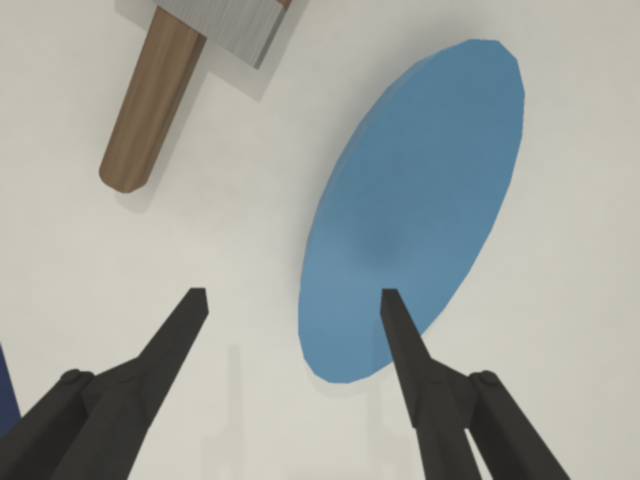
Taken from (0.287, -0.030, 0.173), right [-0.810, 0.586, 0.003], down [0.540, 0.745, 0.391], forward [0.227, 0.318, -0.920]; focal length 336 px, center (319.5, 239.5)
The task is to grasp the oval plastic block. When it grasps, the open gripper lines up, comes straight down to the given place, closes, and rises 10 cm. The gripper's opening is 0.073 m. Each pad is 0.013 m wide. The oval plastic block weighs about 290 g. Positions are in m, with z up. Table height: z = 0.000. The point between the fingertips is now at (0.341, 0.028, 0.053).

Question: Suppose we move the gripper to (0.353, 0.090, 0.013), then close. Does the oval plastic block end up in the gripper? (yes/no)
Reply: no
